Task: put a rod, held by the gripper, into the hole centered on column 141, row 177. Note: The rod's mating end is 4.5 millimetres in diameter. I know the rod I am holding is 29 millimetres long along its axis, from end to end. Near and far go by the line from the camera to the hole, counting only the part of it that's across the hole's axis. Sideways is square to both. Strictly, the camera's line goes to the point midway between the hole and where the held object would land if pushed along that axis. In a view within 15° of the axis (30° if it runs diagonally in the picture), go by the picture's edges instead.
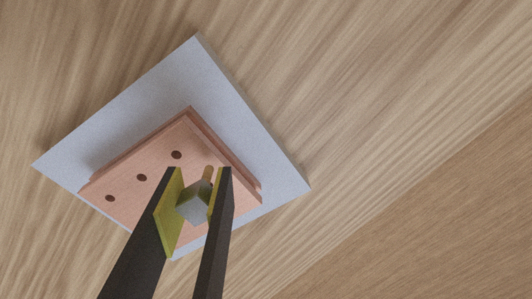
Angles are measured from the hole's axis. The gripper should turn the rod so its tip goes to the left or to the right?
So the tip goes to the left.
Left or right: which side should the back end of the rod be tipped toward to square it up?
Right
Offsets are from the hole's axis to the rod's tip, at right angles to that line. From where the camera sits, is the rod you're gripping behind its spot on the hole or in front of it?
In front
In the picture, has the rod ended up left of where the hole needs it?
No
